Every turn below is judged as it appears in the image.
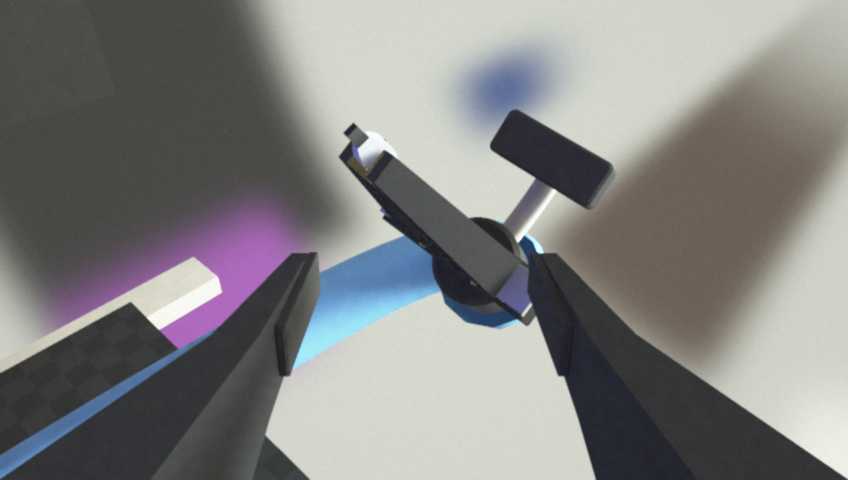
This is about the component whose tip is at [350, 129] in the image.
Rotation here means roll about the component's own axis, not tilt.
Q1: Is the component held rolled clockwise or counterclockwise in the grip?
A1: Clockwise
